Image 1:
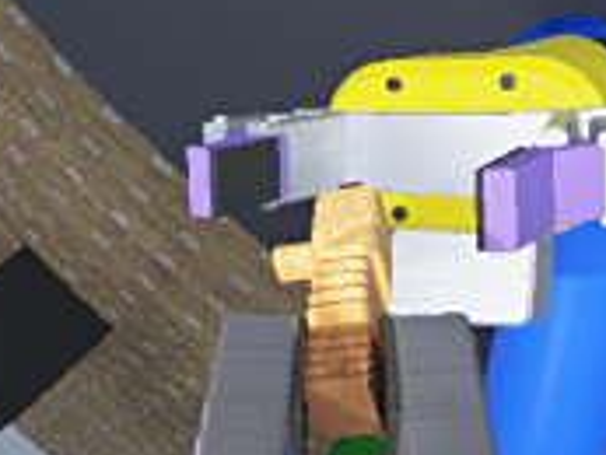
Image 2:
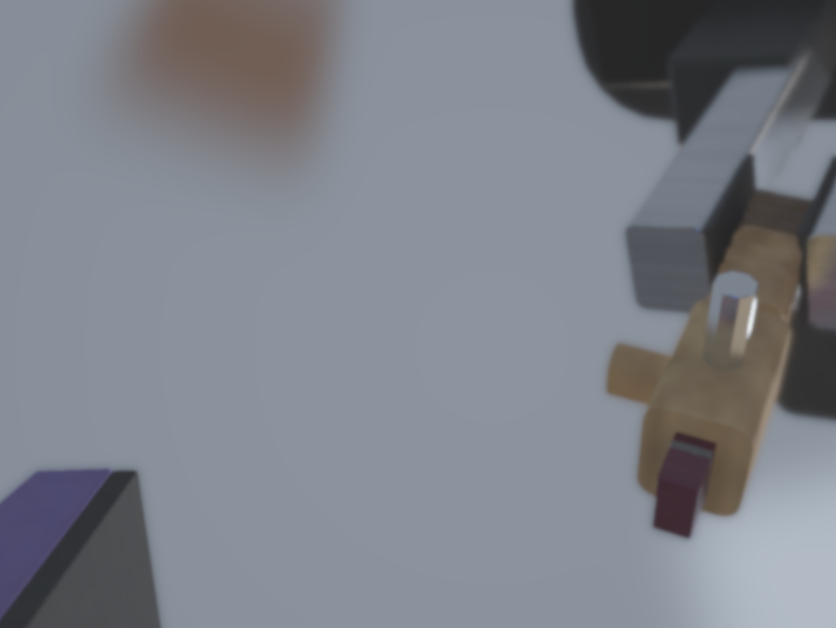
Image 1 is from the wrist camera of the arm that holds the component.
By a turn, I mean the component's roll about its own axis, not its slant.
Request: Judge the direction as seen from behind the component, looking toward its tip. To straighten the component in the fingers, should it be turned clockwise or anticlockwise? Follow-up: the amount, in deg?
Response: 12° clockwise

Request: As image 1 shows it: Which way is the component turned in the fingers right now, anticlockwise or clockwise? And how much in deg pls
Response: 12° anticlockwise

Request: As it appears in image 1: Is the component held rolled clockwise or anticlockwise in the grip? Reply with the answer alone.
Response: Anticlockwise
